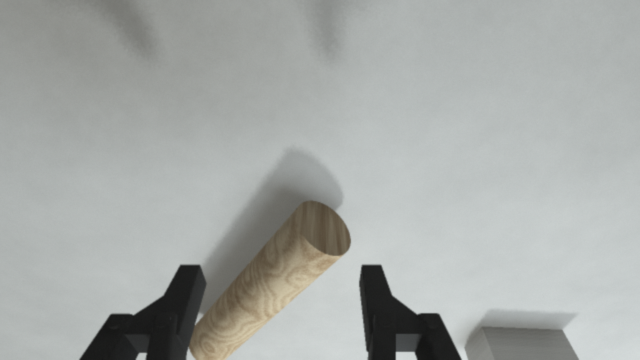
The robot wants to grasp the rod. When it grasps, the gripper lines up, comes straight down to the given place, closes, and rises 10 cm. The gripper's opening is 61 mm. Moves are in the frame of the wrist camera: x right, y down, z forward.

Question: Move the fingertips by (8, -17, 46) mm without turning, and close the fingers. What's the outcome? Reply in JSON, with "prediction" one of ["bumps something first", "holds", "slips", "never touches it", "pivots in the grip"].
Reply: {"prediction": "slips"}

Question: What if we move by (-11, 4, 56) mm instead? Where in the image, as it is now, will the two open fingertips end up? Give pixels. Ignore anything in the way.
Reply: (218, 253) and (329, 253)
